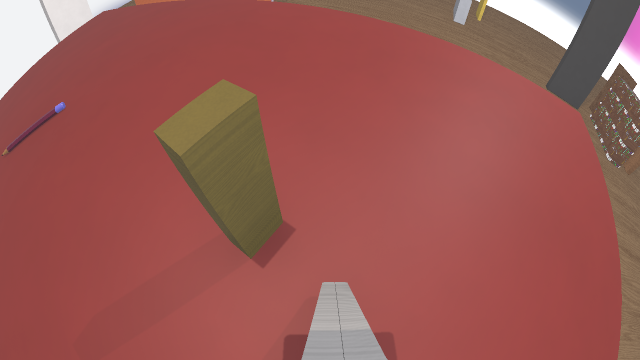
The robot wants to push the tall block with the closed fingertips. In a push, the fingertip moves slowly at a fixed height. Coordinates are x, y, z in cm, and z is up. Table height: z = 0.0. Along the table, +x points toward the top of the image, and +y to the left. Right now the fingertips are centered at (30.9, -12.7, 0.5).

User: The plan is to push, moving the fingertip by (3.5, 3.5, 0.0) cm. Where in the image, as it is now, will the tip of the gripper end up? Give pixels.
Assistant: (264, 217)

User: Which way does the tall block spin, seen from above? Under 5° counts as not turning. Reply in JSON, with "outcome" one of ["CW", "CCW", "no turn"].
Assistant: {"outcome": "CCW"}
